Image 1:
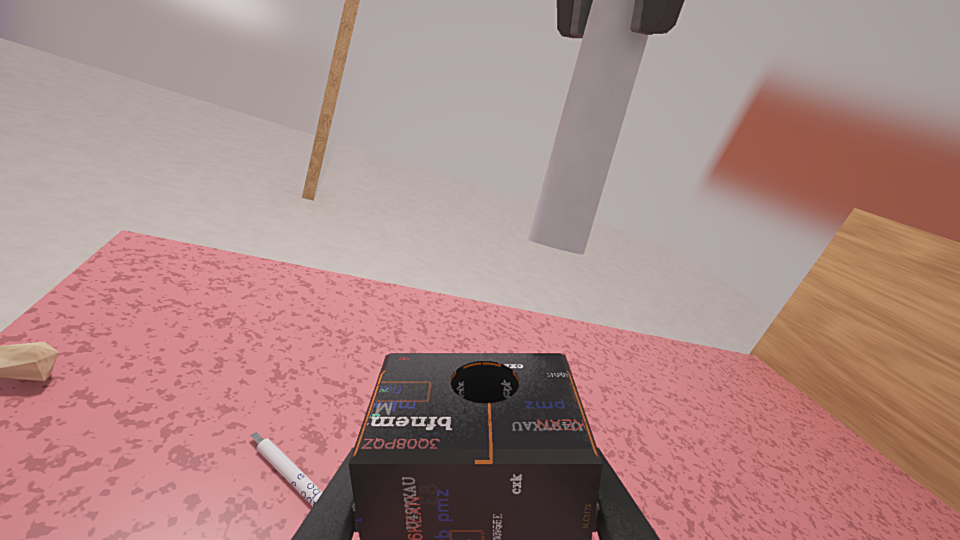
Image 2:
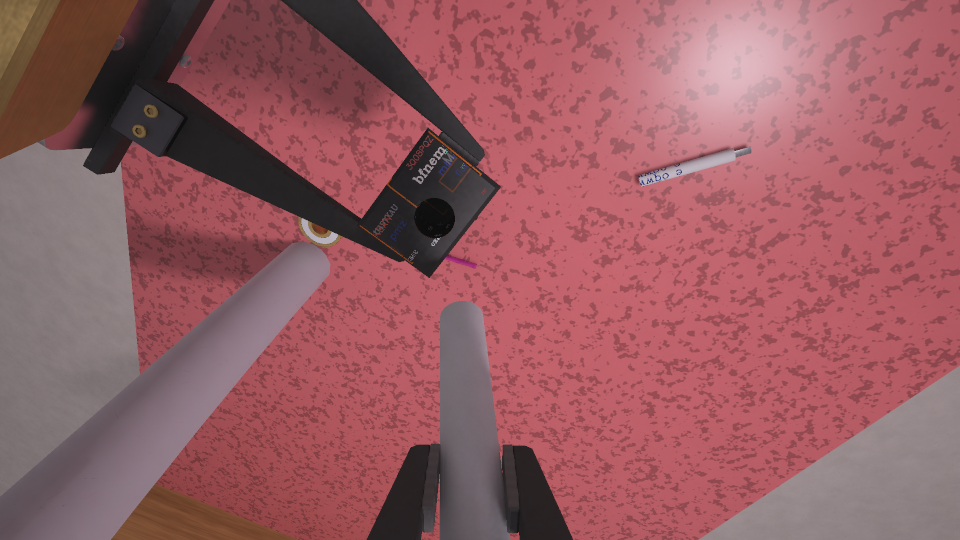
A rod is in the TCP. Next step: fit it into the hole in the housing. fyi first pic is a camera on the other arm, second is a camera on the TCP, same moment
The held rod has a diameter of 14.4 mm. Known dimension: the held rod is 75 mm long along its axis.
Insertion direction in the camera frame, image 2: [-0.04, -0.26, 0.96]
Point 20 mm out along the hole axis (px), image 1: [485, 296]

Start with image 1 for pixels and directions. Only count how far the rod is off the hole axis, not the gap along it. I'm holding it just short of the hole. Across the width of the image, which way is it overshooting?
To the right.

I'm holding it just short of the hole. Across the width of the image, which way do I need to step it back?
To the left.
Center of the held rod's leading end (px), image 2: [461, 317]
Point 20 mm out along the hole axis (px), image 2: [431, 227]
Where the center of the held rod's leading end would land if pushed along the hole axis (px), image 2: [460, 297]

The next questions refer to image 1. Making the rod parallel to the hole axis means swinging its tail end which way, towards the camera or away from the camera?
Towards
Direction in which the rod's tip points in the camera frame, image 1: [-0.25, 0.96, 0.15]

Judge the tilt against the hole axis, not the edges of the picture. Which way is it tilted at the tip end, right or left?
left

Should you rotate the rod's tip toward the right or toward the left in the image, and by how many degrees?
Toward the right, 13°
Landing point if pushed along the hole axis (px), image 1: [549, 321]
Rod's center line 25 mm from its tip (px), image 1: [583, 147]
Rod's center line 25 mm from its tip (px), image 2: [465, 375]

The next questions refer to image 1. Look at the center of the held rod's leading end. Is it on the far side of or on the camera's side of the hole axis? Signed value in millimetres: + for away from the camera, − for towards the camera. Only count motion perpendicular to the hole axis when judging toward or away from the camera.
28.0
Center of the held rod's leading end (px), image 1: [555, 246]
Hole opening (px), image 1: [484, 380]
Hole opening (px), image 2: [434, 218]

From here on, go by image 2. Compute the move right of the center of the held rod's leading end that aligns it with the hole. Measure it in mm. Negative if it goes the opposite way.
-9.3
